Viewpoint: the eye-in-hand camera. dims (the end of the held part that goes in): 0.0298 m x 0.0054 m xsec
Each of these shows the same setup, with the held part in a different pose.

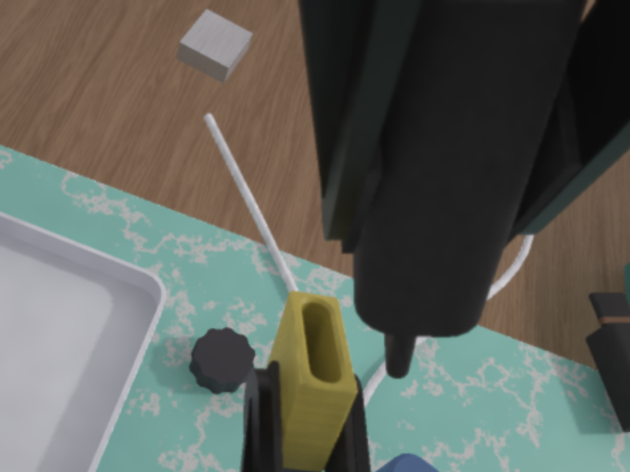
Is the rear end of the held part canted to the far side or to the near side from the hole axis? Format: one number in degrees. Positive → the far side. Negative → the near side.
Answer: -15
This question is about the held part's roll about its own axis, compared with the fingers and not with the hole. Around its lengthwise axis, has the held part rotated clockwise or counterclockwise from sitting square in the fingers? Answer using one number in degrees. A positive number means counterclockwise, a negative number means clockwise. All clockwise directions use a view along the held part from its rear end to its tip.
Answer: -5
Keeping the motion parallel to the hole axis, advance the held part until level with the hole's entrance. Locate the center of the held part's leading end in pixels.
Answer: (379, 365)

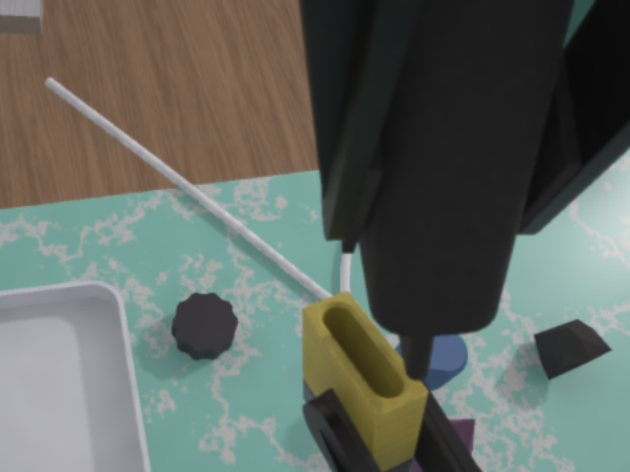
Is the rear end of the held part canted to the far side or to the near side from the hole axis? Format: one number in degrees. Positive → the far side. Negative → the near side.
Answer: 0
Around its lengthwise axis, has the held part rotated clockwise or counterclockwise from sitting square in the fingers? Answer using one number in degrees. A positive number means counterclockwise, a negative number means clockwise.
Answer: 0
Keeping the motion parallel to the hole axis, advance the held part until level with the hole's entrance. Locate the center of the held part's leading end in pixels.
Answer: (406, 348)

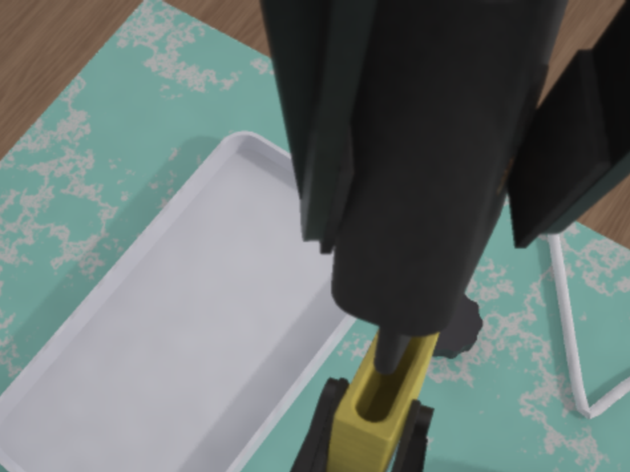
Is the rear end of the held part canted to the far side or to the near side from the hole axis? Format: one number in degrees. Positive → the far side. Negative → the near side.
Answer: 1
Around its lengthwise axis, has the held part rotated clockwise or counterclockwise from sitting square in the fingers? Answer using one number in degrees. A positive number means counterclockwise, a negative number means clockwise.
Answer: -29
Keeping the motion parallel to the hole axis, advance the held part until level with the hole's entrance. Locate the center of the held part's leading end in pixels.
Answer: (397, 348)

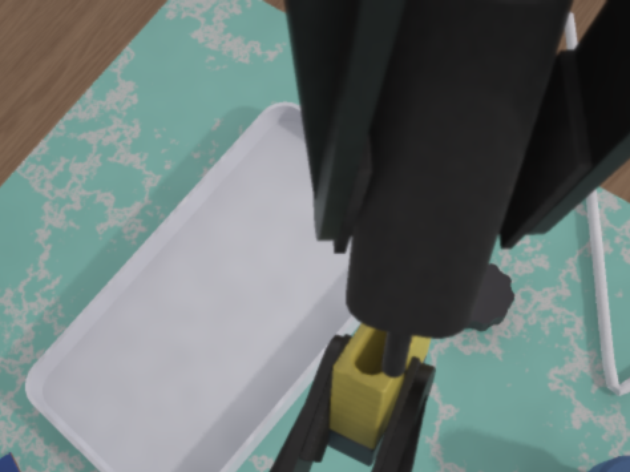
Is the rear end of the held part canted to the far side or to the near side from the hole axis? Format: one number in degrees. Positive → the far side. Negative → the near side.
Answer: 3
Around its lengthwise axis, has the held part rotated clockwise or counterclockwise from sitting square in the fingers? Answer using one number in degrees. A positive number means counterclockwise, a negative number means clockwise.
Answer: -15
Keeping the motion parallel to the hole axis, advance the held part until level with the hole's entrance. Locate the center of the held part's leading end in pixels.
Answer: (395, 348)

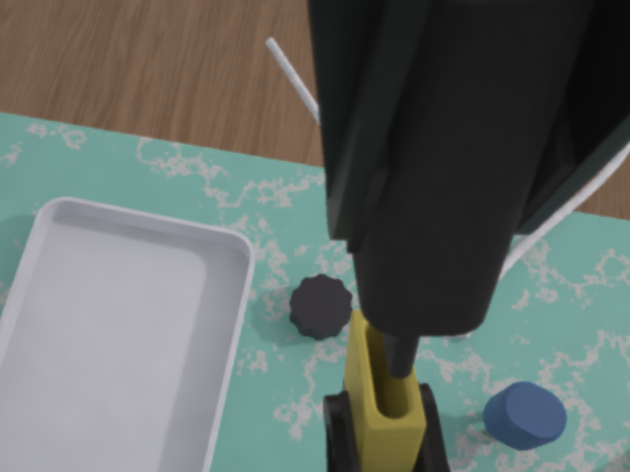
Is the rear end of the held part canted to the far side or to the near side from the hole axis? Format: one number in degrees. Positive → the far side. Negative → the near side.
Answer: 0
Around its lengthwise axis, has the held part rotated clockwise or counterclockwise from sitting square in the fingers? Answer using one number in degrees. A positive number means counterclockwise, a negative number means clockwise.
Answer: 0
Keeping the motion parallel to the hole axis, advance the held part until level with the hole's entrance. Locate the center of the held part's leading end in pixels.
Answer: (386, 364)

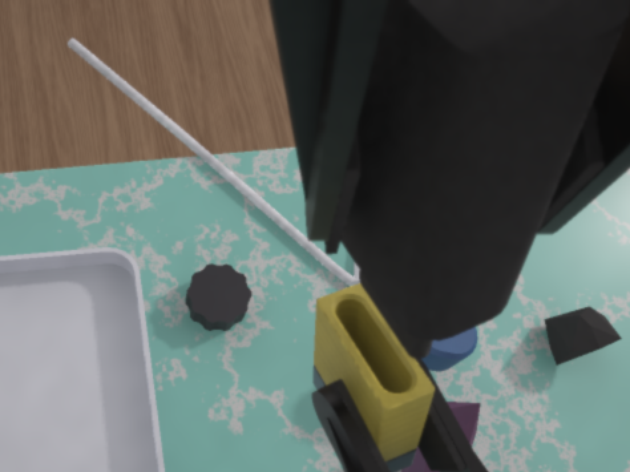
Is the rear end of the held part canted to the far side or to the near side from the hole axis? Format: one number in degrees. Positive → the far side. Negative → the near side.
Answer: -5
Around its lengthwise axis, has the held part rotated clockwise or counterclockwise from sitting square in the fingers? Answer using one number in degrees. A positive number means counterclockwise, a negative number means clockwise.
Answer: 23
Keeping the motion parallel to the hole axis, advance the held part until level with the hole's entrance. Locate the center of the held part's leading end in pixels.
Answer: (388, 334)

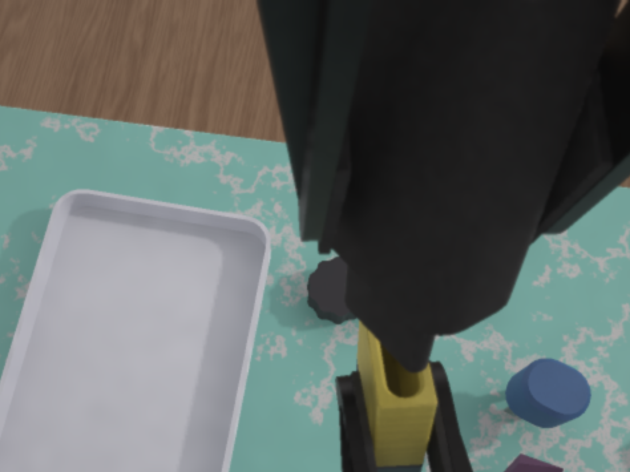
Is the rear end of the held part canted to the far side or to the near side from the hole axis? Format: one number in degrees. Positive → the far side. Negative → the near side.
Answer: 2
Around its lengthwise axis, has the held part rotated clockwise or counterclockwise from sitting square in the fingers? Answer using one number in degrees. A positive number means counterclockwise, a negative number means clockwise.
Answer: 31
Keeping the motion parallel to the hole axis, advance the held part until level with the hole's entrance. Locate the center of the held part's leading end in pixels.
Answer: (381, 354)

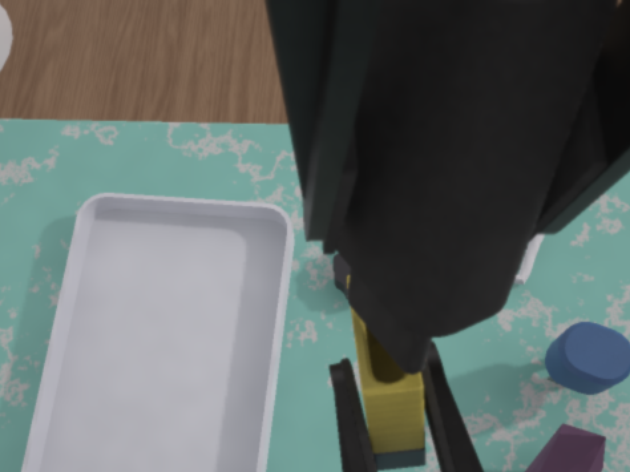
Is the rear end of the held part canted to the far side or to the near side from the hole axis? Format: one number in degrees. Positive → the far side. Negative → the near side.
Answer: 3
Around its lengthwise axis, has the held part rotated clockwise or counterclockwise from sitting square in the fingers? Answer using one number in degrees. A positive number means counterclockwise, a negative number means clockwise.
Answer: 26
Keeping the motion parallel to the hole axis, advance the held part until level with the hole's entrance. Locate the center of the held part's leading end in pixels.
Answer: (384, 338)
